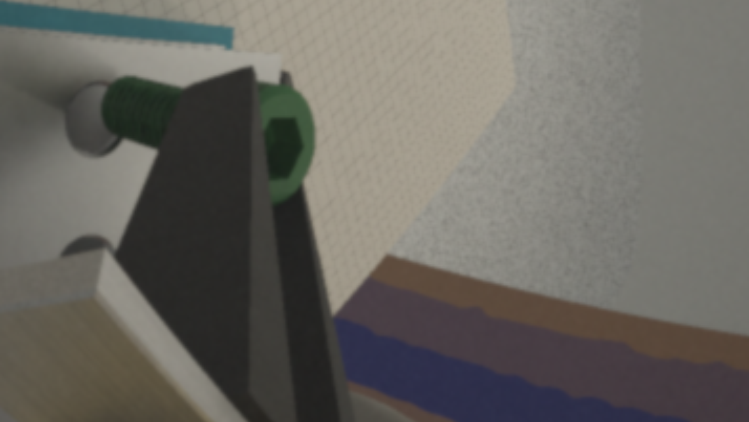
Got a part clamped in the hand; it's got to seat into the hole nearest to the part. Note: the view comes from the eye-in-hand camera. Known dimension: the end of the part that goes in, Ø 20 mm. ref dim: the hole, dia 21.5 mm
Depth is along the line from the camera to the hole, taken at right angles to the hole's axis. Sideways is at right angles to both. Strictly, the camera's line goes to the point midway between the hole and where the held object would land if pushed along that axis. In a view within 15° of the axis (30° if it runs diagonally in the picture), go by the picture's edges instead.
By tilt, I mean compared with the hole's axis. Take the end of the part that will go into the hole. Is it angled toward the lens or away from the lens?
Away from the lens

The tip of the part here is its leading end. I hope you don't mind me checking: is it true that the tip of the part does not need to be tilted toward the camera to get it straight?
No

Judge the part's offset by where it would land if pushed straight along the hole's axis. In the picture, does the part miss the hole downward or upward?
It misses upward in the picture.

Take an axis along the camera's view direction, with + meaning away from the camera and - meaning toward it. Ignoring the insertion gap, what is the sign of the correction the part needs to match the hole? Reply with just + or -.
-
